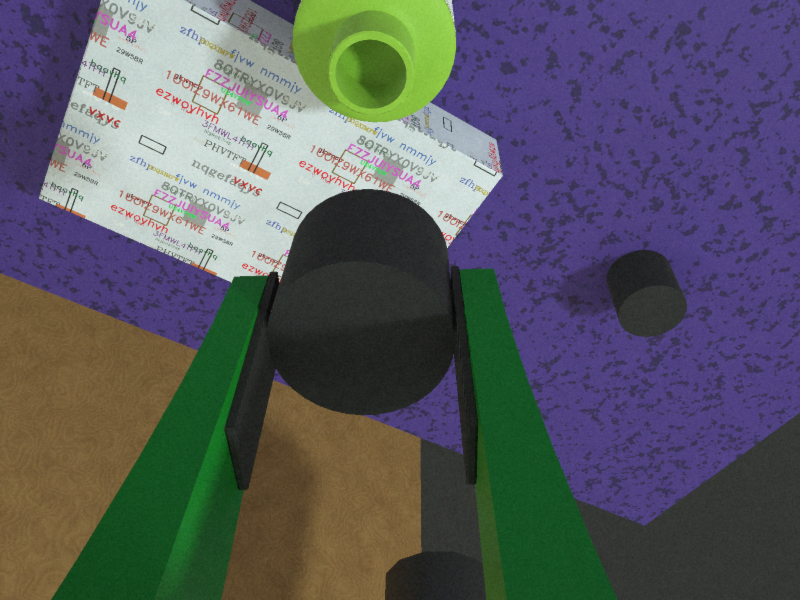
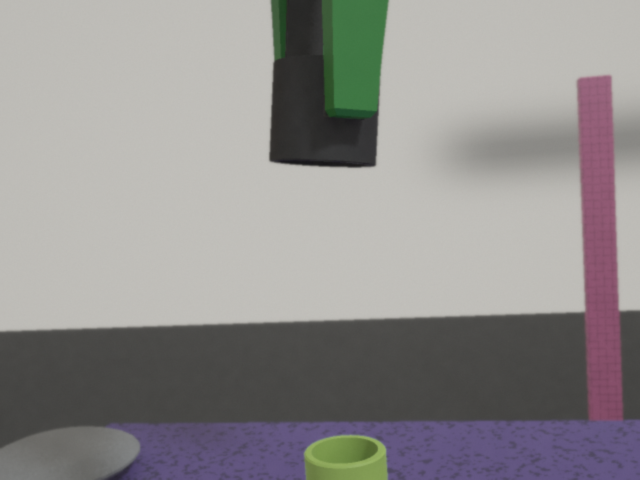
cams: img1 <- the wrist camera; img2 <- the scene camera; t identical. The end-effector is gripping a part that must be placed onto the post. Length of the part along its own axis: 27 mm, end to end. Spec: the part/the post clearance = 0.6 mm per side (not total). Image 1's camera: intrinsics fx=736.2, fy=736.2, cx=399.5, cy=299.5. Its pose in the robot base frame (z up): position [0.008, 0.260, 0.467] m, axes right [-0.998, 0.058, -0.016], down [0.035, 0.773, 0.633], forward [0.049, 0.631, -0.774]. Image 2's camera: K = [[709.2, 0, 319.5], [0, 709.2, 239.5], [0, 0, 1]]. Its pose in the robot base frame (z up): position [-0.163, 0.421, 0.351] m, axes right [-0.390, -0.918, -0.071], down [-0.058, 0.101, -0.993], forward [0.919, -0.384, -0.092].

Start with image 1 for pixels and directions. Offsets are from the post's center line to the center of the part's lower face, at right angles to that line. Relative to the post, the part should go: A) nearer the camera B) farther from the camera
A

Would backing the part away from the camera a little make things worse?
Yes

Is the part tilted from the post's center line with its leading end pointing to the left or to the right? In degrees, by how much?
right, 1°

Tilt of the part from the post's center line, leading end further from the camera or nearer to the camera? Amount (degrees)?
further, 7°

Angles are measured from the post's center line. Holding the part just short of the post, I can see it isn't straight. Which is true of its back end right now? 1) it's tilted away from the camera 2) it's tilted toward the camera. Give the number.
2

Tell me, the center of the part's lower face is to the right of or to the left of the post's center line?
right

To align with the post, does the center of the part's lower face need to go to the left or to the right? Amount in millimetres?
left, 4 mm
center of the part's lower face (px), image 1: (369, 261)
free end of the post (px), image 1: (370, 75)
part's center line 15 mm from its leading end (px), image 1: (365, 303)
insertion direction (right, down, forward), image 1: [0.02, -0.63, 0.77]
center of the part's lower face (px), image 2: (322, 164)
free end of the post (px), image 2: (344, 449)
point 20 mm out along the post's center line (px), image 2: (340, 384)
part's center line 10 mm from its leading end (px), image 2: (324, 128)
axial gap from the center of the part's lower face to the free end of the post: 85 mm
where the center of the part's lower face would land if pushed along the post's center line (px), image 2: (342, 455)
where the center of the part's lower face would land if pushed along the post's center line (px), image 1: (384, 82)

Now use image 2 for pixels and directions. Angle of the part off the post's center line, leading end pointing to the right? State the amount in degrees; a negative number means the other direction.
-7

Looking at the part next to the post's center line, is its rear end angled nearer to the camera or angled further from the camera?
further

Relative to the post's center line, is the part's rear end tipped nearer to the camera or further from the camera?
further
